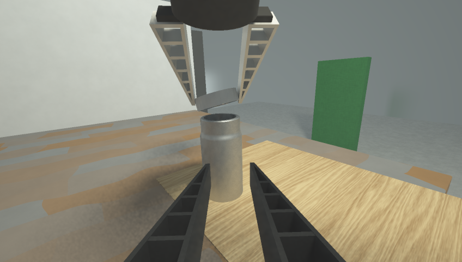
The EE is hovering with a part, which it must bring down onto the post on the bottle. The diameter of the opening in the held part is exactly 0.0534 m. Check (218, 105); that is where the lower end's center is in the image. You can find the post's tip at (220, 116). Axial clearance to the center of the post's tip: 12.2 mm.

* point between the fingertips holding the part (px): (216, 100)
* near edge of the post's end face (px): (220, 121)
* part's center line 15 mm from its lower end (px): (215, 95)
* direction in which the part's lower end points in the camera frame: [0.27, 0.96, 0.12]
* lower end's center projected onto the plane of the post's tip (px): (218, 114)

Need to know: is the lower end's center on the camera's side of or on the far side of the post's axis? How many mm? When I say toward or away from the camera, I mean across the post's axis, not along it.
Hard to tell from this view: probably between 1 mm to the camera's side and 25 mm to the far side. A closer look or another angle would help.

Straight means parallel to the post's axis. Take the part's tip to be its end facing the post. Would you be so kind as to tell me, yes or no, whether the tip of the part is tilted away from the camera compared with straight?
No

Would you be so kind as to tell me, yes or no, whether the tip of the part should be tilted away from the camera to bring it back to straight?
Yes

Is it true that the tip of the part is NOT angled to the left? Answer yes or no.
yes

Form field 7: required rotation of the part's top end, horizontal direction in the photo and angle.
Right, 13°
